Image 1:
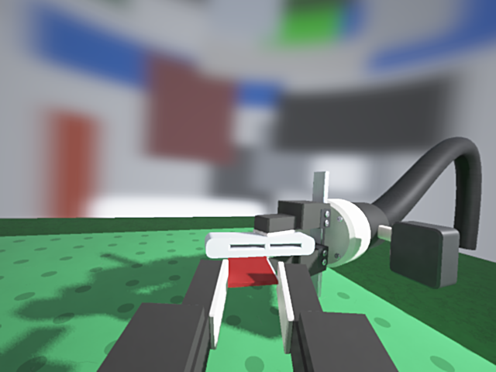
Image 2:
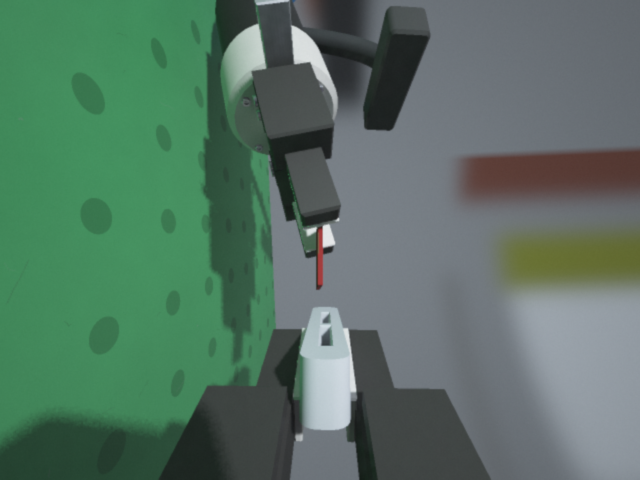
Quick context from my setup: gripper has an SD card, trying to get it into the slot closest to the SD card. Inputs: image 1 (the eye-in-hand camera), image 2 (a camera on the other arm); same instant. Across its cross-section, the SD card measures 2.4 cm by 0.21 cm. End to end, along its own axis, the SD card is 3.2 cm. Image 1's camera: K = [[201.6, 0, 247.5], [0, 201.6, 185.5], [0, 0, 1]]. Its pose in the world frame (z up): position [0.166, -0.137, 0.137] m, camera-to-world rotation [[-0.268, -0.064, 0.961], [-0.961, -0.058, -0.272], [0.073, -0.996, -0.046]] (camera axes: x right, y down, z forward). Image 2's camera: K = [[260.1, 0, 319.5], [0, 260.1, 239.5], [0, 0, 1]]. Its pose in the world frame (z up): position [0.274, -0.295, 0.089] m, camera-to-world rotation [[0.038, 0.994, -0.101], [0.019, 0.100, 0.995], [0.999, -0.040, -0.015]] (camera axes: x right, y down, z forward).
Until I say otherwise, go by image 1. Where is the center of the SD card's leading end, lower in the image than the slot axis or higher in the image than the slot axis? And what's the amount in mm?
lower, 2.8 mm
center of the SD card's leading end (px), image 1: x=247, y=258
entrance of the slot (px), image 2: x=325, y=317
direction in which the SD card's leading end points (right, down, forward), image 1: [-0.10, -0.02, 0.99]
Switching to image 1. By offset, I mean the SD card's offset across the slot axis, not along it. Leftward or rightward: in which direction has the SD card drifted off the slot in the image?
Leftward
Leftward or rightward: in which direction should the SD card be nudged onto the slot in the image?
Rightward
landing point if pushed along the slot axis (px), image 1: x=242, y=251
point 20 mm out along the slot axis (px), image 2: x=325, y=271
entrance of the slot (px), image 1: x=247, y=247
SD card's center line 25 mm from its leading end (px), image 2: x=319, y=235
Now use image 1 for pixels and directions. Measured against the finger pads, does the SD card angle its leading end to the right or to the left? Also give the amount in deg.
left, 7.9°
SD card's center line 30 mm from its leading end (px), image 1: x=253, y=282
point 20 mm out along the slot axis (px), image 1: x=256, y=257
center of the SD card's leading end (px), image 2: x=319, y=287
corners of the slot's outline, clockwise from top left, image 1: x=229, y=245, x=264, y=244, x=264, y=248, x=229, y=249
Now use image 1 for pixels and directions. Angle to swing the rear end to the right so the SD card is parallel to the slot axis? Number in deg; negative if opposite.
+9.8
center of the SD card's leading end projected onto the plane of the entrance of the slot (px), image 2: x=318, y=315
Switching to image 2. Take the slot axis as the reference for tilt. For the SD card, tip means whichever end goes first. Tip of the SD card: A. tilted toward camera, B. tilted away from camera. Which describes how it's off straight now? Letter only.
A
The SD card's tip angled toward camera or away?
toward
